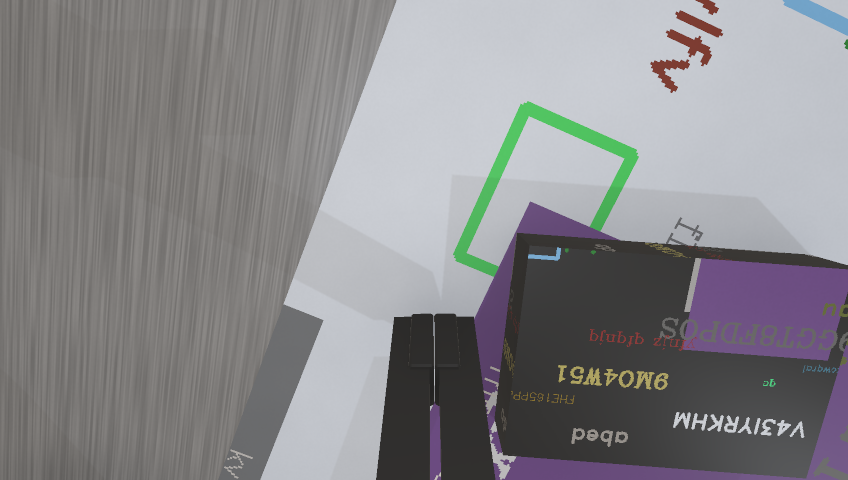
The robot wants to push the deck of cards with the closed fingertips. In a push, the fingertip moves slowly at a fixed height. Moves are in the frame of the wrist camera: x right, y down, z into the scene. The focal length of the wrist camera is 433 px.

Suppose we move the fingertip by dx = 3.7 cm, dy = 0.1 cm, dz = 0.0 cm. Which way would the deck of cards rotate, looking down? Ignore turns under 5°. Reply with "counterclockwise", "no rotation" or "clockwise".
no rotation

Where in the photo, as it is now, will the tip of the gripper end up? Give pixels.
[552, 337]
